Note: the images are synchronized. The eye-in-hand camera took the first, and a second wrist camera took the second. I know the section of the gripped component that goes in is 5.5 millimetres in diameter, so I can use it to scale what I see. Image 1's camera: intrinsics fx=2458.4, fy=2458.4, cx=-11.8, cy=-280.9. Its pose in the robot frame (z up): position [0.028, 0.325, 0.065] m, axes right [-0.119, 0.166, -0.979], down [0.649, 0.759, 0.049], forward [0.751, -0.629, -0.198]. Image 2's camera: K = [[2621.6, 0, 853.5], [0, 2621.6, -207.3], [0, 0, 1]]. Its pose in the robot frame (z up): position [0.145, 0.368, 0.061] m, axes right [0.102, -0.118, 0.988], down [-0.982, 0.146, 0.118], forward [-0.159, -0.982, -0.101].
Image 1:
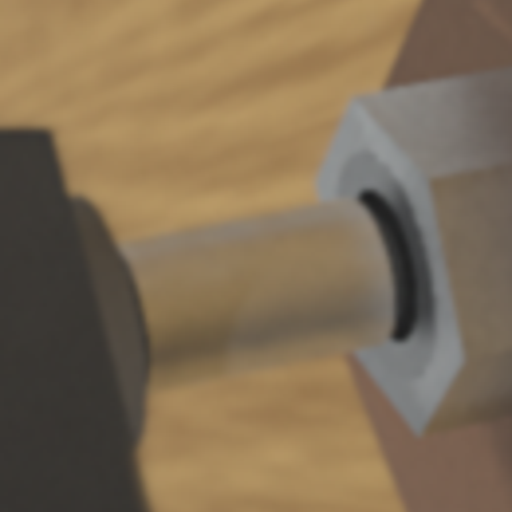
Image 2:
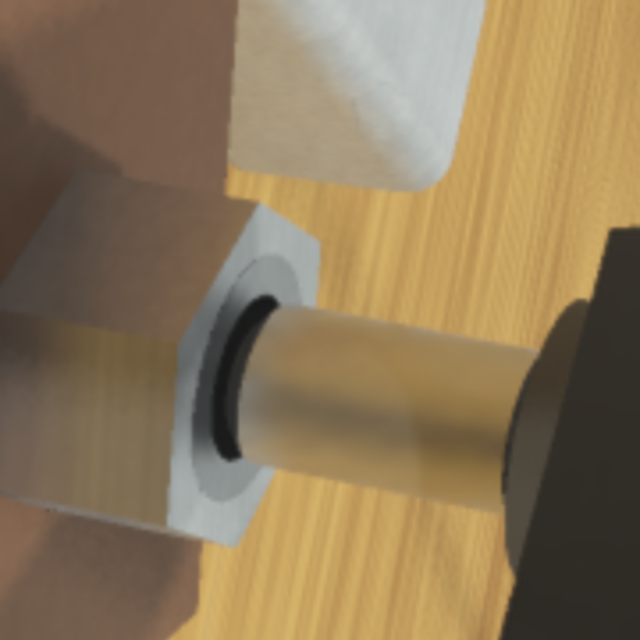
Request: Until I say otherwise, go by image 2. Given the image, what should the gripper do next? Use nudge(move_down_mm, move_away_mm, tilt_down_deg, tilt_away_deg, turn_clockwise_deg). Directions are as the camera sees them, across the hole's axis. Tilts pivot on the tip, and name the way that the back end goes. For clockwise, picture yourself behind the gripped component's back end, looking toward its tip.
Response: nudge(0.0, 0.0, 0, 0, 0)
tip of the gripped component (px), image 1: (381, 266)
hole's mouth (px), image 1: (384, 265)
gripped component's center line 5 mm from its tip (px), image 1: (256, 292)
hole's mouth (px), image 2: (248, 377)
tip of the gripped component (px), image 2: (251, 379)
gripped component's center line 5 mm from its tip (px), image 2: (387, 405)
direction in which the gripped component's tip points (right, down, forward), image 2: [-0.97, -0.14, 0.20]
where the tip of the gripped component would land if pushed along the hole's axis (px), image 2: (247, 378)
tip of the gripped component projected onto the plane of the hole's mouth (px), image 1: (385, 266)
